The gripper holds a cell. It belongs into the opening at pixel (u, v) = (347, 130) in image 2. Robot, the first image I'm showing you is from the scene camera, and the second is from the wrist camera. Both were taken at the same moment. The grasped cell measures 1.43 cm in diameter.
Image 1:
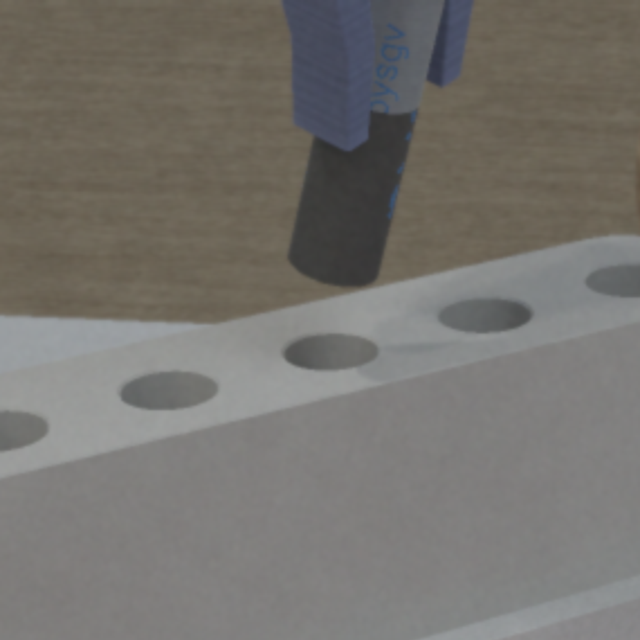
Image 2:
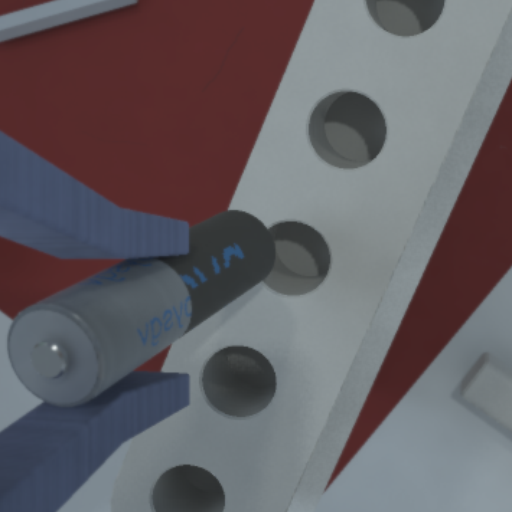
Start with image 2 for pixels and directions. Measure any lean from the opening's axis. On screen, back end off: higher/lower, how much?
Lower, 6°
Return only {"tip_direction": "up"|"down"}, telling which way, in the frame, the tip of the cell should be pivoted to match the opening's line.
{"tip_direction": "down"}
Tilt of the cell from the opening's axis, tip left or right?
Right
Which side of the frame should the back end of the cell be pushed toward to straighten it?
Right
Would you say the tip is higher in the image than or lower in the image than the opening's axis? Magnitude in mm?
Lower, 20 mm
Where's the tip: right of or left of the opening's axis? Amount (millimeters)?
Left, 17 mm
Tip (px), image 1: [332, 267]
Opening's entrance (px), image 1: [169, 388]
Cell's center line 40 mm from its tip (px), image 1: [389, 20]
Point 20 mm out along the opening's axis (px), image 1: [159, 267]
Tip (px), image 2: [239, 247]
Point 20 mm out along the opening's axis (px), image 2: [330, 136]
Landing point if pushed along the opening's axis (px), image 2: [262, 232]
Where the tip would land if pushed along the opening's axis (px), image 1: [337, 369]
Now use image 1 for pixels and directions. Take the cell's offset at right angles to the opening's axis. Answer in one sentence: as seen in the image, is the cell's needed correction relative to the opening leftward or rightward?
Its needed correction is leftward.
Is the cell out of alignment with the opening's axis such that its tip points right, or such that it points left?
Left
